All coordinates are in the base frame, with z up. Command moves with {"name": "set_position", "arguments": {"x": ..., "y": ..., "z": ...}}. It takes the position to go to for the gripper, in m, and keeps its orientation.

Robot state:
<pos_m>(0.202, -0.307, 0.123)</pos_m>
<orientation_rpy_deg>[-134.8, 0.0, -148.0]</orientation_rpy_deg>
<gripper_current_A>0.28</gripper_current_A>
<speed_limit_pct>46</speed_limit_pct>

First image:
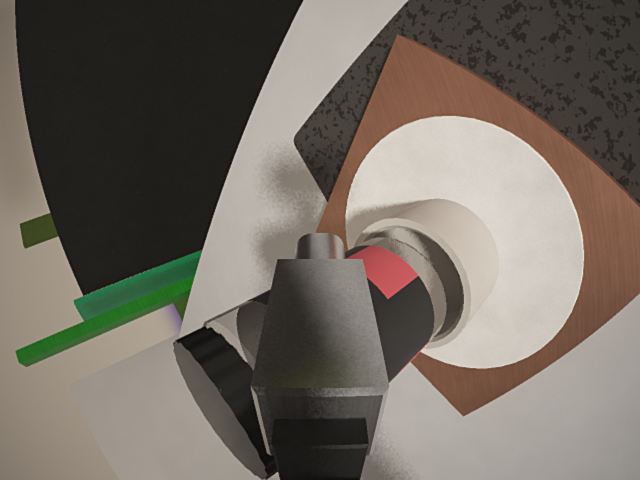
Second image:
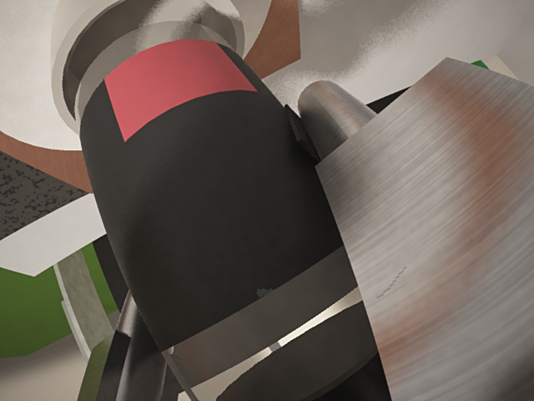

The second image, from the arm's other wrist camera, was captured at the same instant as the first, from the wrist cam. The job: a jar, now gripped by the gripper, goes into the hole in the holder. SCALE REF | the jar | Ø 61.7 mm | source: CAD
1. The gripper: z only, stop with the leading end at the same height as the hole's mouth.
{"name": "set_position", "arguments": {"x": 0.202, "y": -0.307, "z": 0.113}}
